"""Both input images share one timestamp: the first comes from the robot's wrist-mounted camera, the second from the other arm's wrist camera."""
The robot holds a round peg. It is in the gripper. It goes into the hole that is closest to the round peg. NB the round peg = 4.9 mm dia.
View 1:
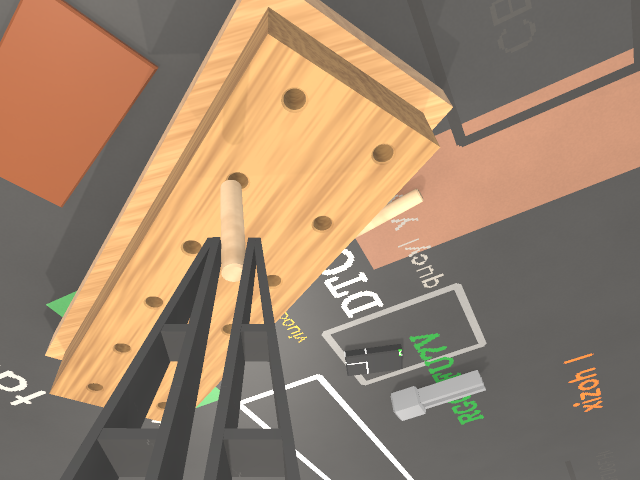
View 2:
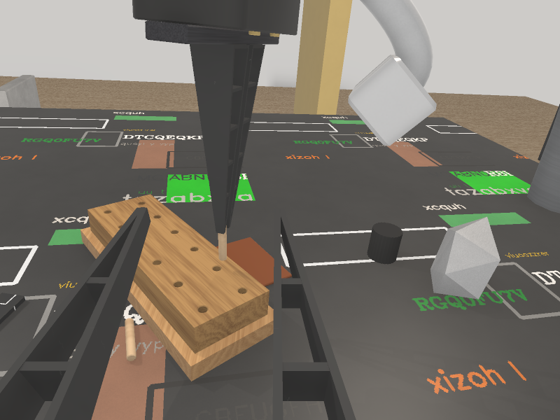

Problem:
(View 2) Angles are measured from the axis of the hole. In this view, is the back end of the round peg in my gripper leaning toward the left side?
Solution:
Yes
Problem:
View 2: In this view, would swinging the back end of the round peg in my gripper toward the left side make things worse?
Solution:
Yes
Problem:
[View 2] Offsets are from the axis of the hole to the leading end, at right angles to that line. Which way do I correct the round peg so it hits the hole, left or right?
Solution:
left
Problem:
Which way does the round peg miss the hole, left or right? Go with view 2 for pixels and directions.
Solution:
right
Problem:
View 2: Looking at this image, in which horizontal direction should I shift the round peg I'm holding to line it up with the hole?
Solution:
To the left.
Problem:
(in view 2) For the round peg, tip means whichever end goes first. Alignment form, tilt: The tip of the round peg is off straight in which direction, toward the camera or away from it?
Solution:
The tip is off straight by 4.4° away from the camera.
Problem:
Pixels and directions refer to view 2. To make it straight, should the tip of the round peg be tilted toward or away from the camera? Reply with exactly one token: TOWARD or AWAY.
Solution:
TOWARD
